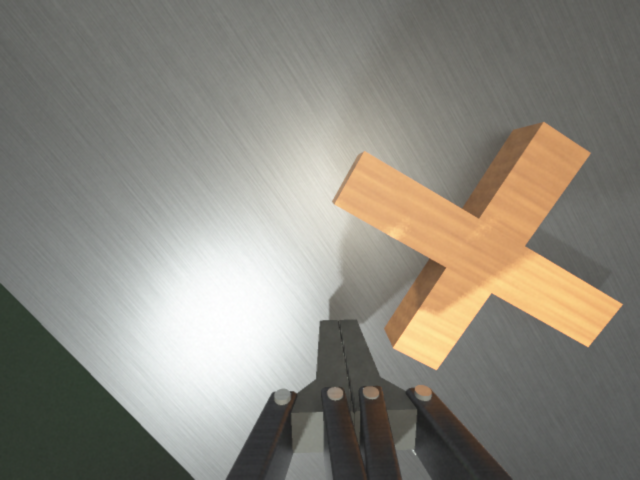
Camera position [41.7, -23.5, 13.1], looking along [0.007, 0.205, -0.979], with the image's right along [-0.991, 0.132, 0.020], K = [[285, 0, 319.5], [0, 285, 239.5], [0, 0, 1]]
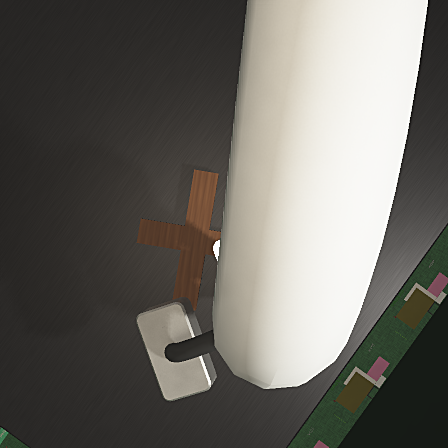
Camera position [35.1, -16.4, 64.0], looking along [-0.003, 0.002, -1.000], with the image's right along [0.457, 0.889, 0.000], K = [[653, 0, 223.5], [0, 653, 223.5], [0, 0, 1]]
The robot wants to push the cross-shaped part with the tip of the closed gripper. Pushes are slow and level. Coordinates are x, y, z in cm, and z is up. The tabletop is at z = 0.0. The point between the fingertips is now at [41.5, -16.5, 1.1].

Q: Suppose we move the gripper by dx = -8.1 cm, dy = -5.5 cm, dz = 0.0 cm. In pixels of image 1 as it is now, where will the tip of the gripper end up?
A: [512, 189]

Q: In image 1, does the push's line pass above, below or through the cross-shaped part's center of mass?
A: Above it

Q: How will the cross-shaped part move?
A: It slides, and turns clockwise by about 30° (seen from above).
